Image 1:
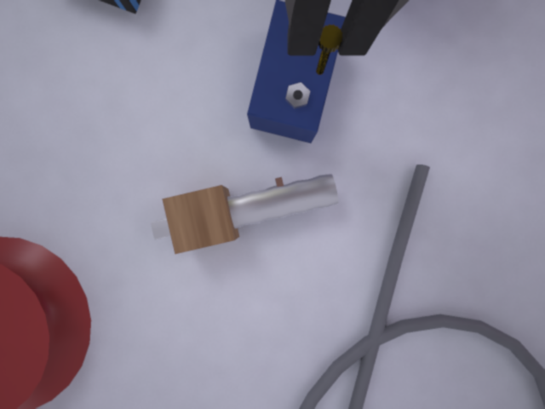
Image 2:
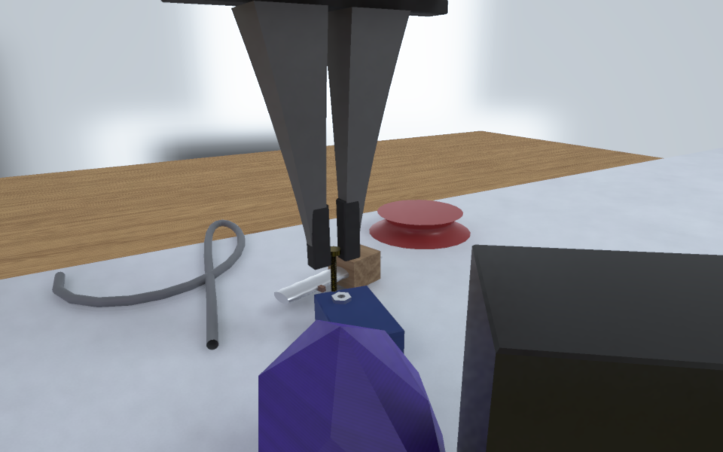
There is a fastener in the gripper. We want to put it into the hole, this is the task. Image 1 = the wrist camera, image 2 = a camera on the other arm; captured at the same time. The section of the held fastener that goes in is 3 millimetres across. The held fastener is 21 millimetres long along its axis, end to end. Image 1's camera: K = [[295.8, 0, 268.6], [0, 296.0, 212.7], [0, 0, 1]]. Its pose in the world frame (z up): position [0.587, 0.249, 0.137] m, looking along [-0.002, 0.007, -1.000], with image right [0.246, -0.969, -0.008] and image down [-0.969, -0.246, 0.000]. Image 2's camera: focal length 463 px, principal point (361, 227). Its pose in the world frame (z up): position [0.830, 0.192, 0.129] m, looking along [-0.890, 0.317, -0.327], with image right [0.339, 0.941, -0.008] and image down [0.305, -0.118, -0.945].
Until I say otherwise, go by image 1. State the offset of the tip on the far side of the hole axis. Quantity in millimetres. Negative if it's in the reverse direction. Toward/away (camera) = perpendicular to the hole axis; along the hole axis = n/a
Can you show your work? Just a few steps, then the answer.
Image 1: tip at (319, 71), hole at (297, 94)
Image 2: tip at (333, 290), hole at (341, 296)
Let g be the gap along the axis, d the offset away from image 1's camera, and s the offset to the right in image 1
s ≈ 5.5 mm
In image 1 it looks 9.3 mm out along the axis: 0.38 g + 0.92 d - 0.05 s = 9.3
In image 2 it looks 2.7 mm out along the axis: 0.89 g - 0.45 d - 0.12 s = 2.7
Solving: g = 7.5 mm, d = 7.3 mm
So: 7.3
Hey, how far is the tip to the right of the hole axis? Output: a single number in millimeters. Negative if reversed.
5.5
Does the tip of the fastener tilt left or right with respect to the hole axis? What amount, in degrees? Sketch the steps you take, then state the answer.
Tip at (319, 71)
20 mm back along its center line: (330, 38)
If it were straight, that would be at (331, 38)
The difference has a component of 1.0 px left
At about 3.4 px/mm, that's 1.0 / 3.4 = 0.3 mm
Its top leans asin(0.3 / 20) = 1° that way, so its tip points right
So: right, 1 degree
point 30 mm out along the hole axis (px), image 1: (307, 52)
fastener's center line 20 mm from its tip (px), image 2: (333, 251)
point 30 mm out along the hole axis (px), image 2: (339, 239)
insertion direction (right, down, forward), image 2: [0.01, 0.94, 0.33]
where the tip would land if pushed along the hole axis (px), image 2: (334, 304)
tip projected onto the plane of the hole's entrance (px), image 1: (316, 80)
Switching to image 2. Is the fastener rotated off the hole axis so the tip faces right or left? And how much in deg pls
left, 1 degree
